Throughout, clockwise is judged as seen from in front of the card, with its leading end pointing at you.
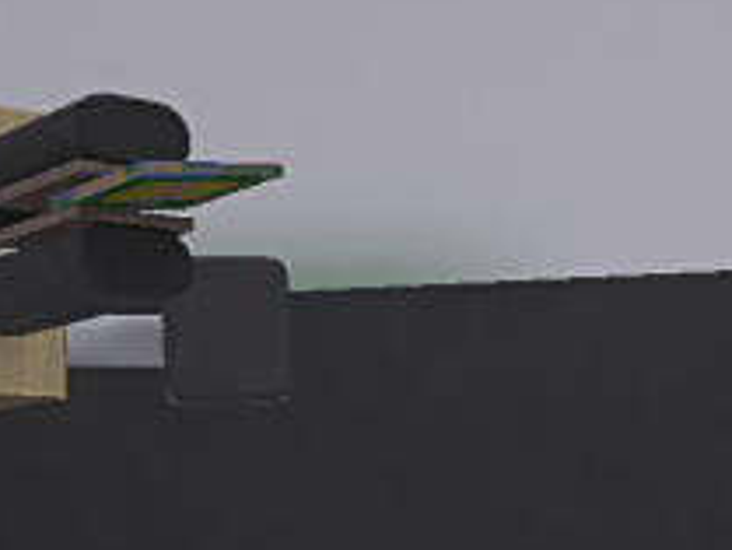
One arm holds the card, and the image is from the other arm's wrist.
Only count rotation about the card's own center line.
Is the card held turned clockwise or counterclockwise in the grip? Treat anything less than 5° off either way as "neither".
counterclockwise
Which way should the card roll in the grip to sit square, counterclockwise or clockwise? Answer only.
clockwise
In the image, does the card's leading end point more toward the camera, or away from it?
toward
